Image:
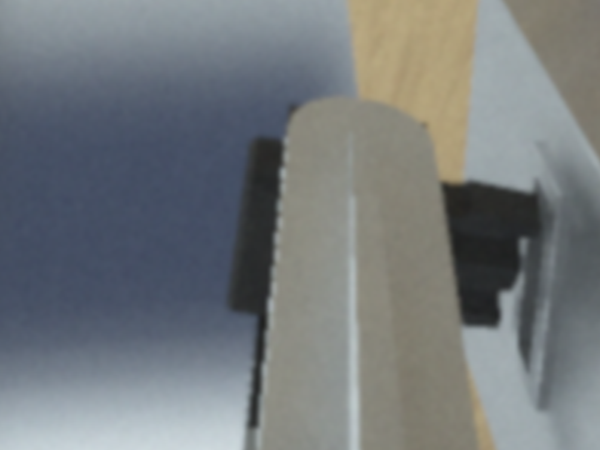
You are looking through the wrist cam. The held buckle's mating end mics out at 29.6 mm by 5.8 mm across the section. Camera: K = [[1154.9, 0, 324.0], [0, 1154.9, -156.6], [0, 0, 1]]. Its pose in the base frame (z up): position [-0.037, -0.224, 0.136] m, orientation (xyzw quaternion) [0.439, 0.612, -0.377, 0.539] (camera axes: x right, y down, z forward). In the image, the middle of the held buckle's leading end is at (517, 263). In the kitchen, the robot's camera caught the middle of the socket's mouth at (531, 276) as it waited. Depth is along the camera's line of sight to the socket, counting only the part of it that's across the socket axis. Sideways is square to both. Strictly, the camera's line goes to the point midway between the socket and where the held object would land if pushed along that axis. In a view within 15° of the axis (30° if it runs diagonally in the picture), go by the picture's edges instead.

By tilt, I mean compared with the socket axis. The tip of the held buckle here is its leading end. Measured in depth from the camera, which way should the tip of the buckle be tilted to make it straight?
Away from the camera
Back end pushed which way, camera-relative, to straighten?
Toward the camera.
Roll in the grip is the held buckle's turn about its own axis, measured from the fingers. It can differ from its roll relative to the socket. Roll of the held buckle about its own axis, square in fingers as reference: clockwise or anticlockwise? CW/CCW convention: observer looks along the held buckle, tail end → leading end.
clockwise
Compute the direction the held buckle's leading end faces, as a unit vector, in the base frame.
[0.11, 0.15, -0.98]
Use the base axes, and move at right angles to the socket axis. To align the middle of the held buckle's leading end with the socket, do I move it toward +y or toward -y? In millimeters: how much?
+y, 2.6 mm
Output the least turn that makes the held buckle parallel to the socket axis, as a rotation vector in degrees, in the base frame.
[-8, 6, 0]
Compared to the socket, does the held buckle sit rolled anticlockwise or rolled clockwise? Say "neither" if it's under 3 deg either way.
clockwise
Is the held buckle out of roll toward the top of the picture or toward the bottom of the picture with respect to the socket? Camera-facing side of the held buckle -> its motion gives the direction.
down
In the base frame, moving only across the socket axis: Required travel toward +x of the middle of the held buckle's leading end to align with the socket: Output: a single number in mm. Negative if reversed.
0.2
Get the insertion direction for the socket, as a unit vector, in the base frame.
[0.00, 0.00, -1.00]
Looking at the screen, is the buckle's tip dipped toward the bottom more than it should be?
Yes
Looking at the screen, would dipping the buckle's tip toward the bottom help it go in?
No
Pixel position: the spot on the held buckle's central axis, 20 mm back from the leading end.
(379, 245)
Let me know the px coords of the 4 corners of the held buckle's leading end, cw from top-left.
(538, 191), (541, 228), (497, 330), (495, 294)
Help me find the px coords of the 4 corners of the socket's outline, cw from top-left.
(534, 173), (548, 201), (528, 377), (516, 345)
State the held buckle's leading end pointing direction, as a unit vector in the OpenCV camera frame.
[0.99, 0.14, 0.03]
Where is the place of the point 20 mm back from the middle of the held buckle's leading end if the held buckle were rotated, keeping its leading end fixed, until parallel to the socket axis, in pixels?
(380, 272)
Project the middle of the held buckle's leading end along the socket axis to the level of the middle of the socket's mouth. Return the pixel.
(526, 262)
